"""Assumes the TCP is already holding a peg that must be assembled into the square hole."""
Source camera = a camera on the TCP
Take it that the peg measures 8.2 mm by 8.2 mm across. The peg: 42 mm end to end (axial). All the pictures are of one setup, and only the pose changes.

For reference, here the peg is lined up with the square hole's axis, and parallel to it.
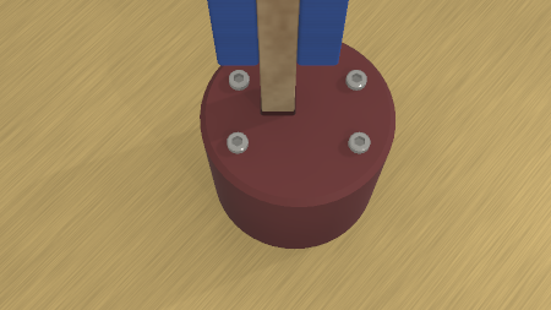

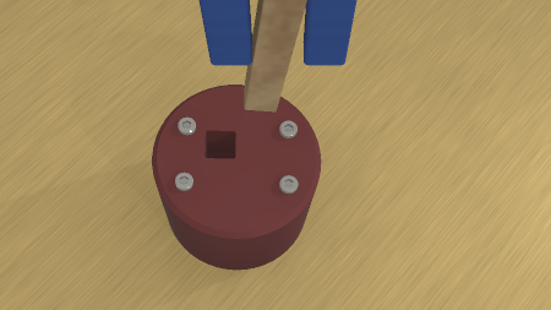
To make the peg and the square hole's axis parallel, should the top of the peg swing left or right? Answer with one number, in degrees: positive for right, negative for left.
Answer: -4

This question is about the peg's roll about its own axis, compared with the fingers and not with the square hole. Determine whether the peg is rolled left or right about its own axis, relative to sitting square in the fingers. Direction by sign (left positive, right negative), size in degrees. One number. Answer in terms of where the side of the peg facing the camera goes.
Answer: 0

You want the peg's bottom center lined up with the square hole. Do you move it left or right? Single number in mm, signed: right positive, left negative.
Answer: -10.8
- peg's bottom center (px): (260, 96)
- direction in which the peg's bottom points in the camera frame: [-0.14, 0.29, 0.94]

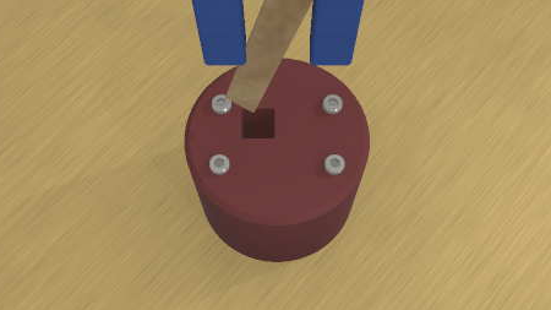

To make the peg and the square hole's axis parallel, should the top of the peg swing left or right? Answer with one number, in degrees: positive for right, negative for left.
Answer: -16

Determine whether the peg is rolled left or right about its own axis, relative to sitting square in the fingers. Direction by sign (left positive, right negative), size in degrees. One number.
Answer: 23

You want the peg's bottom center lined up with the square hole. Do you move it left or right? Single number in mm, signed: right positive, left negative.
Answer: 2.6
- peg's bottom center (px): (245, 92)
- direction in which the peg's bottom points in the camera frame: [-0.28, 0.26, 0.93]

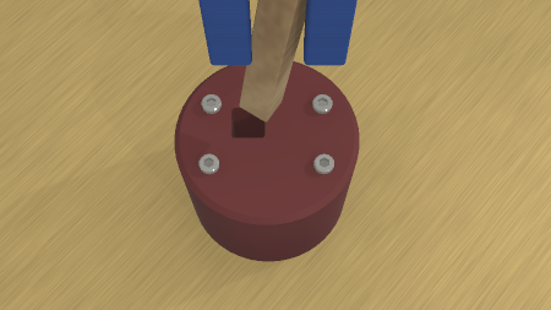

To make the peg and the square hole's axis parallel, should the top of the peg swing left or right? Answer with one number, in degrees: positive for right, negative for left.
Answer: -10

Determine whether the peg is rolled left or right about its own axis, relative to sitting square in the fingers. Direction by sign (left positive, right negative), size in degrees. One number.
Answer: 30

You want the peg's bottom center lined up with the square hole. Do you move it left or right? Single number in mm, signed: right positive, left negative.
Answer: -3.7
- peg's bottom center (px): (260, 103)
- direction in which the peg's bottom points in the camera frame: [-0.17, 0.38, 0.91]
